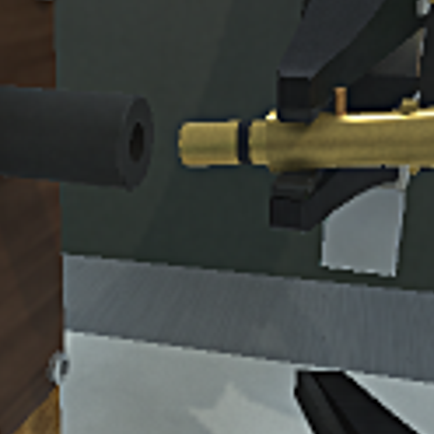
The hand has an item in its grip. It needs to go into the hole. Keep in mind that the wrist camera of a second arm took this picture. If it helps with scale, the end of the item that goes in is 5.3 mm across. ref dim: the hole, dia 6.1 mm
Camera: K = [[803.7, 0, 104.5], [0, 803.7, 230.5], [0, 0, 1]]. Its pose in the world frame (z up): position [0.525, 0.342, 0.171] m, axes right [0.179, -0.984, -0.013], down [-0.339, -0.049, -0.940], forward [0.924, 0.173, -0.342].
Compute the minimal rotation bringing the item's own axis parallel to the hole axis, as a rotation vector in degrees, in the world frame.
[6, -2, 0]
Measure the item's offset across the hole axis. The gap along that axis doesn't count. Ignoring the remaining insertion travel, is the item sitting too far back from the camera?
No.
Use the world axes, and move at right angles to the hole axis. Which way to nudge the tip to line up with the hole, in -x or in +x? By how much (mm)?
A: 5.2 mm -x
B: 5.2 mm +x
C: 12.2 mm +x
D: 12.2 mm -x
C
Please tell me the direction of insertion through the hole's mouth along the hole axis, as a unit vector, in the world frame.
[0.23, 0.97, 0.00]
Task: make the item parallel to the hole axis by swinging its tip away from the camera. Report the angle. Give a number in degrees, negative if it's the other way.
-2
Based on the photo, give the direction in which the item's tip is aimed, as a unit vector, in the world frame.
[0.23, 0.97, -0.12]
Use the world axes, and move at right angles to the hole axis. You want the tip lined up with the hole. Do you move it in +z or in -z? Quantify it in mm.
3.7 mm -z
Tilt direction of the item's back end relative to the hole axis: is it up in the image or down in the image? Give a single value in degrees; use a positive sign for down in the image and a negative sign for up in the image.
-6
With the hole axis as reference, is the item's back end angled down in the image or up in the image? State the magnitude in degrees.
6 degrees up
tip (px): [185, 144]
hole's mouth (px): [138, 143]
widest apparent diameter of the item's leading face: 42 px
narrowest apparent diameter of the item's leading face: 14 px
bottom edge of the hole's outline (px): [136, 163]
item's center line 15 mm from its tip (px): [306, 141]
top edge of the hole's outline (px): [140, 122]
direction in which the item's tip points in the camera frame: [-0.91, -0.02, 0.42]
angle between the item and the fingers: 90 degrees
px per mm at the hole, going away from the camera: 2.4
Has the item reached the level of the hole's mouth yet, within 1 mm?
no
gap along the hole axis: 11.3 mm
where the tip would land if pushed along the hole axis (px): [103, 137]
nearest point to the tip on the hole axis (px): [213, 149]
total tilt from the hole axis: 7 degrees
